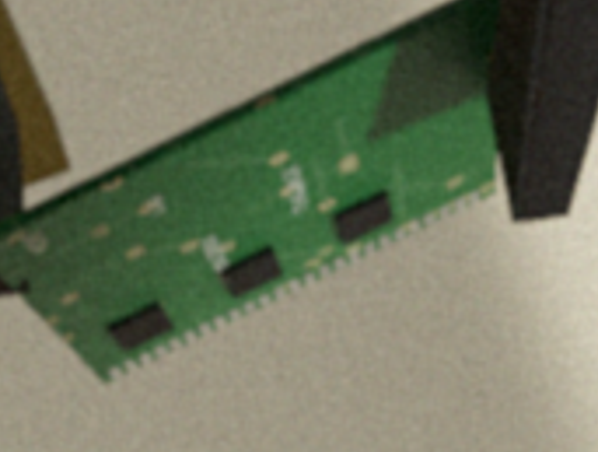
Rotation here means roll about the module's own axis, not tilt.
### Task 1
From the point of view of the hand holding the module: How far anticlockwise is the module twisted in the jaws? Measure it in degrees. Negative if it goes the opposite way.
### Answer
+17
